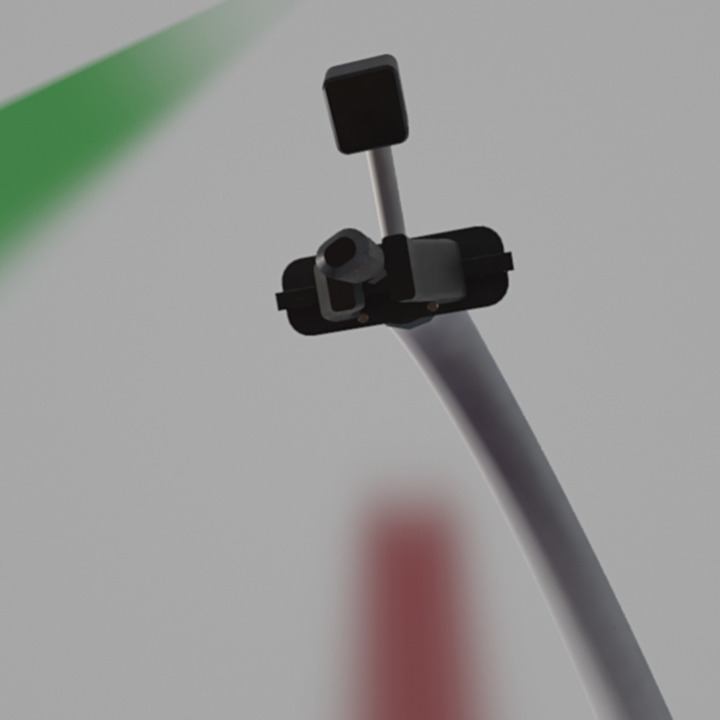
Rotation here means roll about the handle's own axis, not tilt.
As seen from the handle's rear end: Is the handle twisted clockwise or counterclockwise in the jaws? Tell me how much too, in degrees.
26 degrees clockwise
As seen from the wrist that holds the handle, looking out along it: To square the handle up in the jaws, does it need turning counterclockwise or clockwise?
counterclockwise
